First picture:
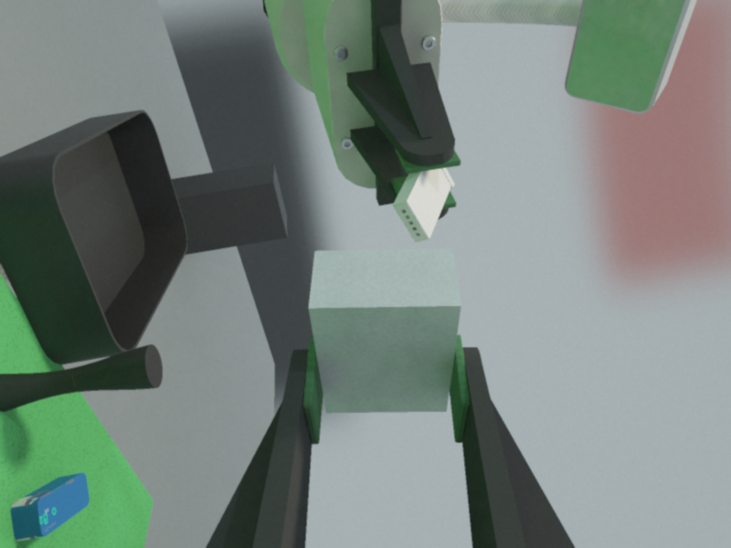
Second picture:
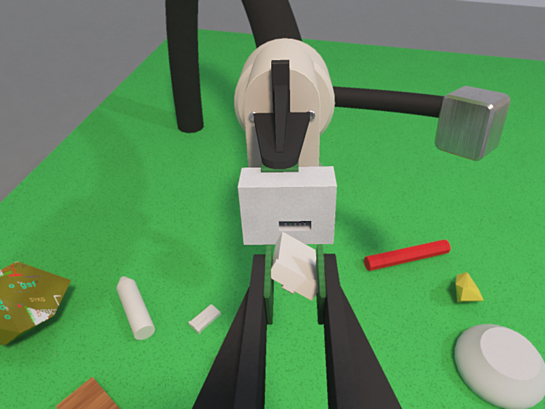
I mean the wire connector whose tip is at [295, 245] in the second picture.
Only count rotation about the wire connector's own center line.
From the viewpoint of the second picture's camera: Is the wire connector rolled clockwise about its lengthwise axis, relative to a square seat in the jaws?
Yes
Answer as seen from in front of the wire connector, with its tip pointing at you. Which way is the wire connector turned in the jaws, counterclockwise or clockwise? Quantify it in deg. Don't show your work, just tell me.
Counterclockwise, 31°
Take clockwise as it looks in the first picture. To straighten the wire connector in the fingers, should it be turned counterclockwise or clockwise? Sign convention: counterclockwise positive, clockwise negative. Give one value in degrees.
-31
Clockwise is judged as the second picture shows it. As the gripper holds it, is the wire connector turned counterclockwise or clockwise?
Clockwise
